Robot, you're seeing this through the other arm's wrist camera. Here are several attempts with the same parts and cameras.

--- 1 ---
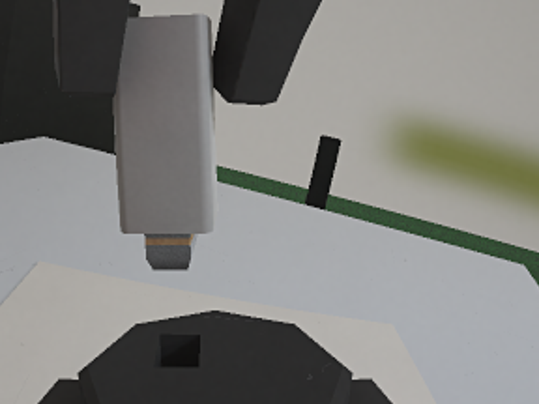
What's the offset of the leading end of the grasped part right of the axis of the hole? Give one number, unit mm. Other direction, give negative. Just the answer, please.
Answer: 0
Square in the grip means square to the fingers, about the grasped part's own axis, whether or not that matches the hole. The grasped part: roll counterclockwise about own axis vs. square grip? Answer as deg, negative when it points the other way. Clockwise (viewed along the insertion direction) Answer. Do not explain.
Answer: -26
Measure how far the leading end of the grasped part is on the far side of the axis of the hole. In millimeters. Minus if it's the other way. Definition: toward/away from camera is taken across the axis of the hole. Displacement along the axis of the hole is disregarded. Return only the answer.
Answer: 0
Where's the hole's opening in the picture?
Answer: [178, 350]
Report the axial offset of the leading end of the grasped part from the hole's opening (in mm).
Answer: 16 mm

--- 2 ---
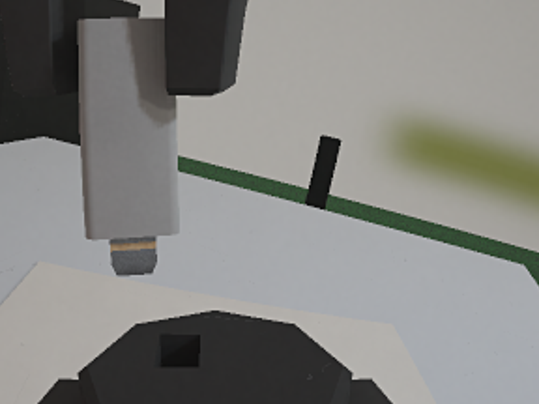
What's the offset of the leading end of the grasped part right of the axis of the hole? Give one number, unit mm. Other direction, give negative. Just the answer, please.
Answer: -6
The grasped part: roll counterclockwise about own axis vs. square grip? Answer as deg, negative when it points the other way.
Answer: +25
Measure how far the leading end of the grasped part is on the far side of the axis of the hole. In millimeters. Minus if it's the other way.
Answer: -1
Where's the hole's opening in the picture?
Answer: [178, 350]
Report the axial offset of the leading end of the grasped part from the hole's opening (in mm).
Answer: 15 mm

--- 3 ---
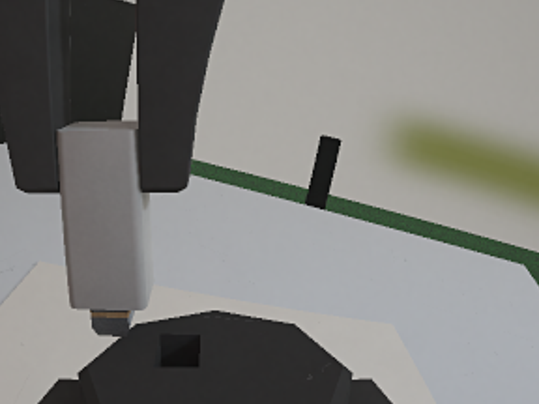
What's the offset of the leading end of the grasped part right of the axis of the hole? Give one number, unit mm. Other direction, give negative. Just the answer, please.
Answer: -10
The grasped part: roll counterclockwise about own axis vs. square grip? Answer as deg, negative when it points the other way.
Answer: 0
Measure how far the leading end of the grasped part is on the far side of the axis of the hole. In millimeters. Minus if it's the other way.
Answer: +9
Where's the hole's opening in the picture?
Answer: [178, 350]
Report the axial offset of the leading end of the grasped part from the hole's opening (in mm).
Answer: 0 mm
